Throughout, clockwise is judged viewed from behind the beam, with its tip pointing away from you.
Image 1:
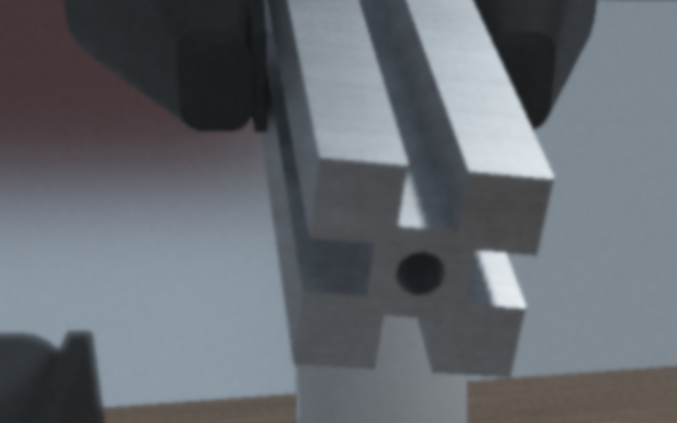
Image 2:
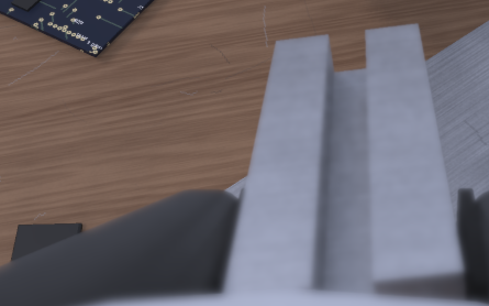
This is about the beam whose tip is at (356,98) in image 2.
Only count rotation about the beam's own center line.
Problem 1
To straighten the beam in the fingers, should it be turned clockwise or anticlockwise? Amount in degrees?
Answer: Clockwise, 6.5°
